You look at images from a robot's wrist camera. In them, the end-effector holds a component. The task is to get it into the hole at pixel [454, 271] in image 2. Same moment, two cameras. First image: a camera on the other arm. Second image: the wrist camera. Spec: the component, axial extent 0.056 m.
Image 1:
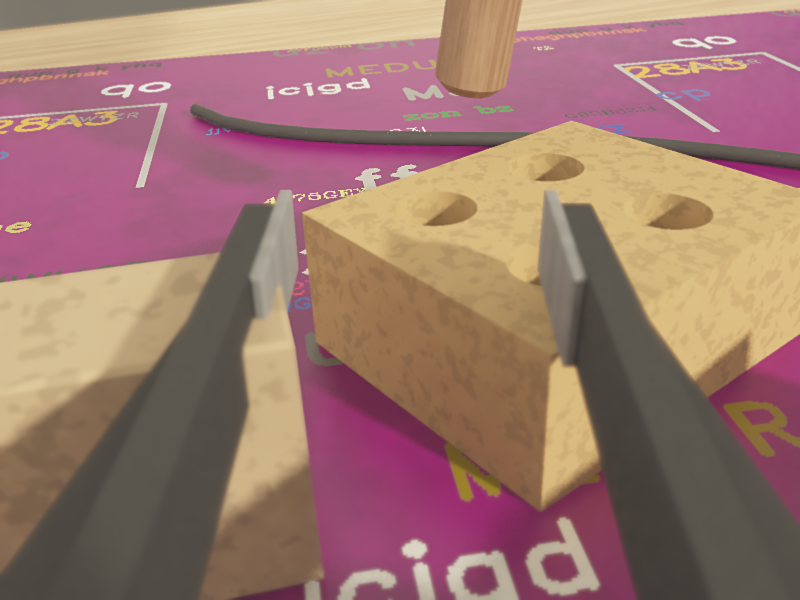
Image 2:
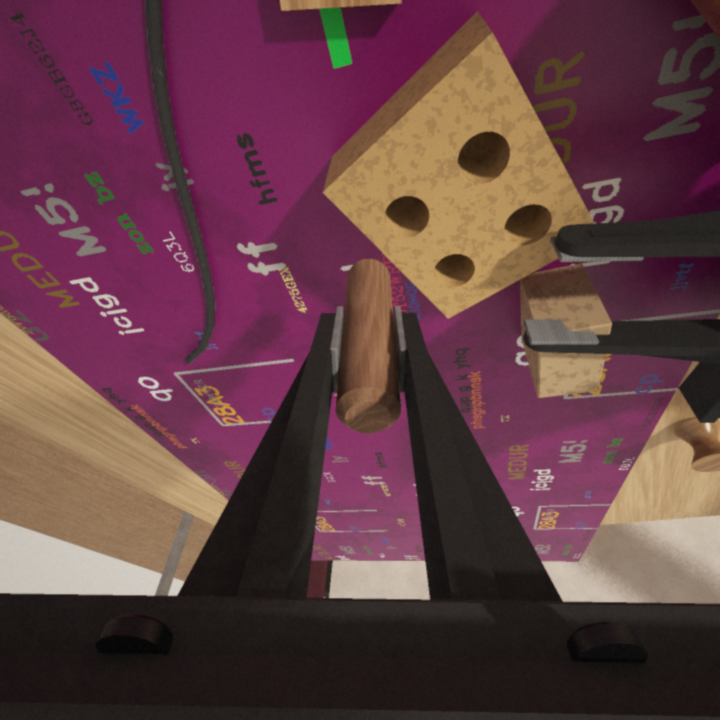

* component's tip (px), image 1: [468, 89]
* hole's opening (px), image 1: [435, 208]
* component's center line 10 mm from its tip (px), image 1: [478, 31]
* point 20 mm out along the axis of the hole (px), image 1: [433, 78]
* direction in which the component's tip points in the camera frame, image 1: [-0.12, 0.82, 0.56]
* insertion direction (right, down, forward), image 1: [0.04, 0.86, 0.51]
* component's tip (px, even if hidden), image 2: [368, 275]
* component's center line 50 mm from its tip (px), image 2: [368, 394]
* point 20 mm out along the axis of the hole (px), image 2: [460, 313]
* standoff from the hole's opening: 10.5 mm
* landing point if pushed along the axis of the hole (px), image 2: [370, 255]
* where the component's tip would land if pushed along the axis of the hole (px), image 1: [468, 146]

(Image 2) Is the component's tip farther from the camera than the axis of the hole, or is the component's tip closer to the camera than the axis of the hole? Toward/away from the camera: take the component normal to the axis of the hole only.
closer

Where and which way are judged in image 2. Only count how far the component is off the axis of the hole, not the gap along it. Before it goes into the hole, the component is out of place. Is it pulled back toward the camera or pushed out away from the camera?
Pulled back

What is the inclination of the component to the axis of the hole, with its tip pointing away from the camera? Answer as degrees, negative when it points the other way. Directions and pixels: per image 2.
9

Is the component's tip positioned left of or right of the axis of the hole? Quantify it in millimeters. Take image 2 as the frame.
left, 26.1 mm

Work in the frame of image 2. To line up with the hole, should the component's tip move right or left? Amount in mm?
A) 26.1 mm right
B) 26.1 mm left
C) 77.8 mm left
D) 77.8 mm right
A

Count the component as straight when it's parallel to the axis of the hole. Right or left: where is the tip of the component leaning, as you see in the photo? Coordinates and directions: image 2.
left

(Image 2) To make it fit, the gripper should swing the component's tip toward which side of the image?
Right

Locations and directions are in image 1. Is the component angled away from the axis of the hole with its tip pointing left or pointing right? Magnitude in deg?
left, 9°

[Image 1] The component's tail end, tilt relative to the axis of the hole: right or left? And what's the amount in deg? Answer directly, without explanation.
right, 9°
